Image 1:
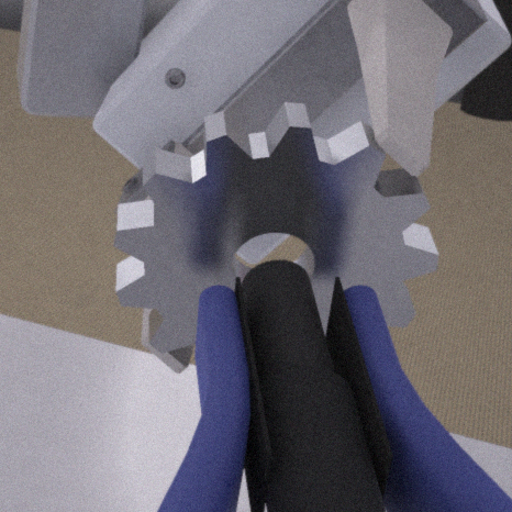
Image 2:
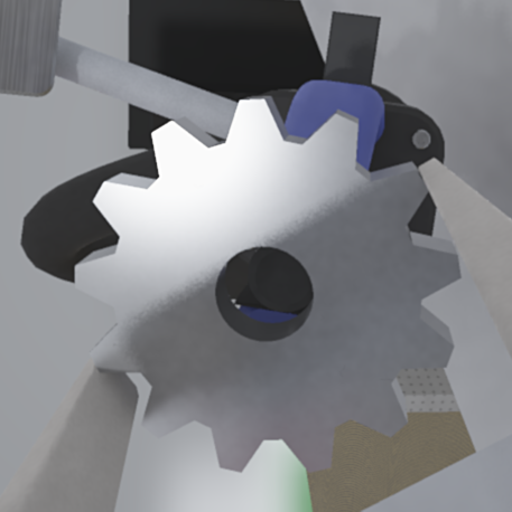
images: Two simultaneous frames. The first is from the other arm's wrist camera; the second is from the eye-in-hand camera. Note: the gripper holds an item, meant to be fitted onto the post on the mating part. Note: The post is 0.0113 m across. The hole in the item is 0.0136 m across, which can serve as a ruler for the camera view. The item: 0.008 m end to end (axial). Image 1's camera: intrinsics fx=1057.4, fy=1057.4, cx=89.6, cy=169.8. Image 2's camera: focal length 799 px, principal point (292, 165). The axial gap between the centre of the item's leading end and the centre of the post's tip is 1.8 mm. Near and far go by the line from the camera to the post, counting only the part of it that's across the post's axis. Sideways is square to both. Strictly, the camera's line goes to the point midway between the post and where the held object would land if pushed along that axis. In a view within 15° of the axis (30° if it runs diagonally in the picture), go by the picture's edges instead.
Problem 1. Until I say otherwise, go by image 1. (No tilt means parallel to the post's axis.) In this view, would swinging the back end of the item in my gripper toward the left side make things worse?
No

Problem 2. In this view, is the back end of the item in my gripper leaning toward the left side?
No

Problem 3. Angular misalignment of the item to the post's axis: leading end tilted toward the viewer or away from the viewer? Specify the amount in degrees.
Toward, 2.4 degrees

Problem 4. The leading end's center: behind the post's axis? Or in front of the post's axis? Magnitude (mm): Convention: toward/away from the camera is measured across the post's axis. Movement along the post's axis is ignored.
In front, 2 mm

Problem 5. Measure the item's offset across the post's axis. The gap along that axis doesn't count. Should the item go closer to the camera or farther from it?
Farther
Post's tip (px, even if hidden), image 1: (274, 280)
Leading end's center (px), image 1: (273, 266)
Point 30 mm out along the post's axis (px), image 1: (251, 176)
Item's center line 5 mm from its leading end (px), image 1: (270, 247)
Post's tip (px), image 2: (283, 277)
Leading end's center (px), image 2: (270, 278)
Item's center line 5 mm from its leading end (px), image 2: (266, 288)
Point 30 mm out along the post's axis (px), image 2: (247, 342)
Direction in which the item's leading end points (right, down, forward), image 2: [0.09, -0.15, 0.98]
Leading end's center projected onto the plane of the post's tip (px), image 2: (272, 275)
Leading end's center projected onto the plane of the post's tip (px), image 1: (274, 273)

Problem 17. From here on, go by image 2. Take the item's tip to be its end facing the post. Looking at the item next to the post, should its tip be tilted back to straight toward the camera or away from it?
Its tip should be tilted back away from the camera.

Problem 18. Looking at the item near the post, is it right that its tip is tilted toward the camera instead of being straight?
Yes
